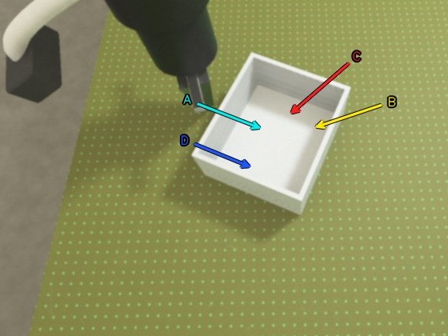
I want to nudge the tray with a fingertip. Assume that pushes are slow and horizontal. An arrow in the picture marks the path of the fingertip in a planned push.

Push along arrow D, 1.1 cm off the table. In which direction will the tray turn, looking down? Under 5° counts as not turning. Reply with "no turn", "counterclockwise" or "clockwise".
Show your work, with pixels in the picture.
The push goes from (195, 144) to (248, 166).
In the picture, it goes mostly right.
The center of mass is at (276, 135).
The push's line passes below the center of mass.
Pushing right, below the center of mass, turns it counterclockwise.
Answer: counterclockwise
